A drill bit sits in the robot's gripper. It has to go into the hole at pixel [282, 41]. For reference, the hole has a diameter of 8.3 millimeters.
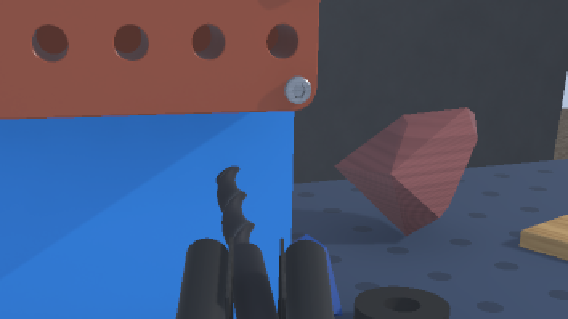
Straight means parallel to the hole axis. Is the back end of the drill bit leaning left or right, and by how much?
Left, 6°

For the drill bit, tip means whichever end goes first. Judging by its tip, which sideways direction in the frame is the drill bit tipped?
Right

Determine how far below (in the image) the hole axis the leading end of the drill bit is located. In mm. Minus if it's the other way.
+31

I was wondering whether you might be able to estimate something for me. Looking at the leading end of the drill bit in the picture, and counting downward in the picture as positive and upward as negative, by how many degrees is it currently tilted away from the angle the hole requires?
-6°

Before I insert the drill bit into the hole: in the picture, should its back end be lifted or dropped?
Lifted

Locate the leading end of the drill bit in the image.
[227, 174]

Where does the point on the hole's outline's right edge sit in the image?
[298, 41]

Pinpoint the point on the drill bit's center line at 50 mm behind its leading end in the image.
[245, 261]

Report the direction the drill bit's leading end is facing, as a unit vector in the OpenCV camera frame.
[-0.12, -0.50, 0.86]

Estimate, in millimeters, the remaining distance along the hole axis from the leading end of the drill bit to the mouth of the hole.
Hard to tell from nearly end-on: probably 0 to 11 mm. A side view would help.

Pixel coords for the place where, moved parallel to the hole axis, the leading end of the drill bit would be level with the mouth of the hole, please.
[222, 168]
